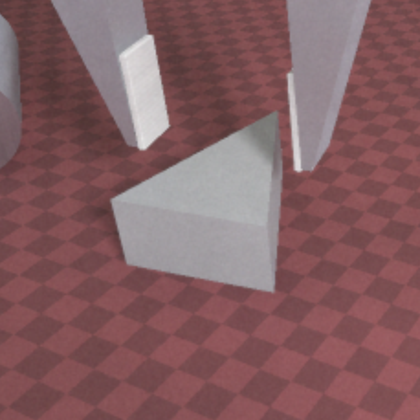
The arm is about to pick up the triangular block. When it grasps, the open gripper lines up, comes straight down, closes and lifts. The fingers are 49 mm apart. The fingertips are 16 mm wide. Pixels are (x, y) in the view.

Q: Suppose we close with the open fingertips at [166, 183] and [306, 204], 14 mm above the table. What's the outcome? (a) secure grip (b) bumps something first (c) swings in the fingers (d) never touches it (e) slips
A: a
